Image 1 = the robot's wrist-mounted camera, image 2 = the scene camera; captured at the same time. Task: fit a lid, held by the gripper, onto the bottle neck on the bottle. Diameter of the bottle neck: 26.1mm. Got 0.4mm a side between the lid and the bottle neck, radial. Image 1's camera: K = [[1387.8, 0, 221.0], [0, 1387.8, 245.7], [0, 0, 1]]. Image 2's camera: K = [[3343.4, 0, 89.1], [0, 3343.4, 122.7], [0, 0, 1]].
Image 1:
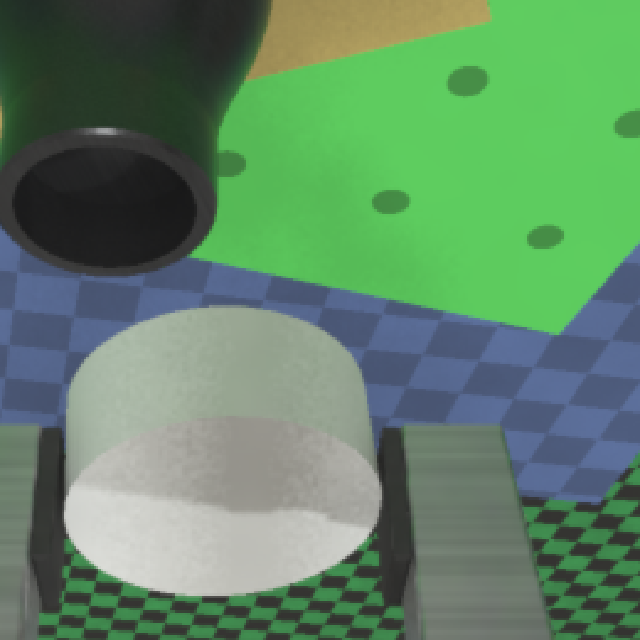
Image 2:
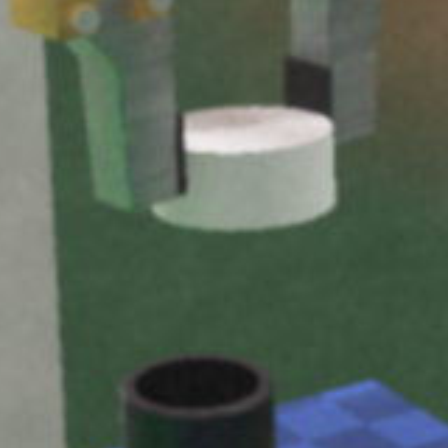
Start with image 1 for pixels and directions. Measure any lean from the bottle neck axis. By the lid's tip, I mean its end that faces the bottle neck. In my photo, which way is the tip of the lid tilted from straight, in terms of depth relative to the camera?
Away from the camera

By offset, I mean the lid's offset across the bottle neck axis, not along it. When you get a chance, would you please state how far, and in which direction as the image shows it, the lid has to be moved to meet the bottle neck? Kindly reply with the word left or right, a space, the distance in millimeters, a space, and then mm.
left 13 mm

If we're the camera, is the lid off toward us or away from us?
toward us

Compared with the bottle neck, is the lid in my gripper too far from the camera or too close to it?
It's too close to the camera.

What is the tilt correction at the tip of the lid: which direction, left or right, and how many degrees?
Right, 3°

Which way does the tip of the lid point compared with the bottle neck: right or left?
Left

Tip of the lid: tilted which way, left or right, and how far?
3° to the left
